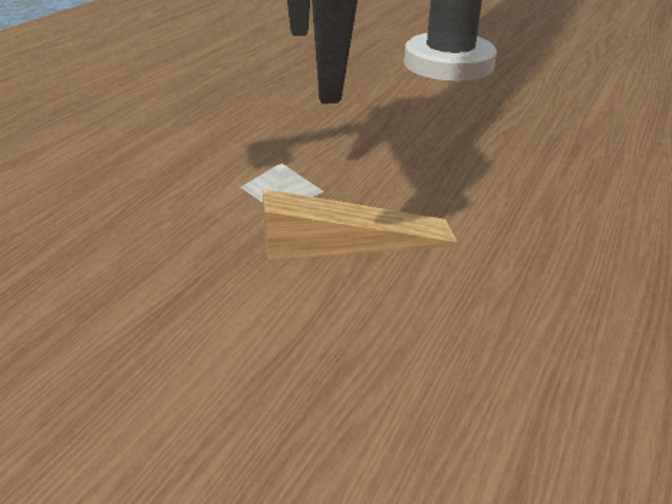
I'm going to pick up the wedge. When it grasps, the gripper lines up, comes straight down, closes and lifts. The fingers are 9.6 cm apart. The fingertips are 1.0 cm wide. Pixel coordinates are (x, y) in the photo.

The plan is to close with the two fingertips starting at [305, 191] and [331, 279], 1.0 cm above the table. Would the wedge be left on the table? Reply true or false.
false
